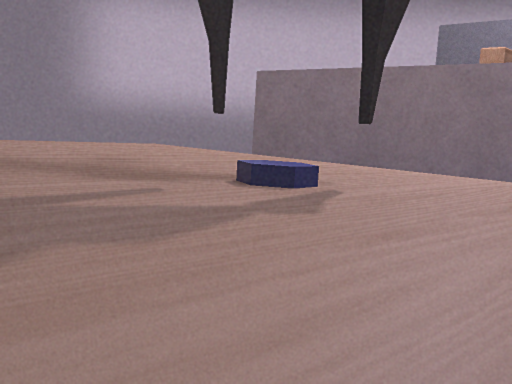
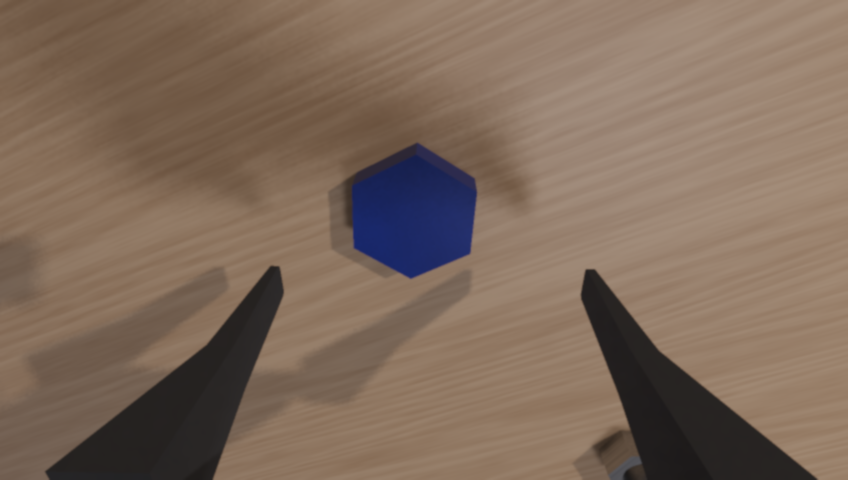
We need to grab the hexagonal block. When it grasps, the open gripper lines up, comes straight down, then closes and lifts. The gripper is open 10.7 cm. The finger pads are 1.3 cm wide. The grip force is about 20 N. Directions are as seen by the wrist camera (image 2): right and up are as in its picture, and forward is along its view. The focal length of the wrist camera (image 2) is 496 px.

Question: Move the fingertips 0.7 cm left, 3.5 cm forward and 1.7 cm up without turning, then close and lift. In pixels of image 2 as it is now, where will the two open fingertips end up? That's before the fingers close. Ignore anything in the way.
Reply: (288, 233) and (539, 236)

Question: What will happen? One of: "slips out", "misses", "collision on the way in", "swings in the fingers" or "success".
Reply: success
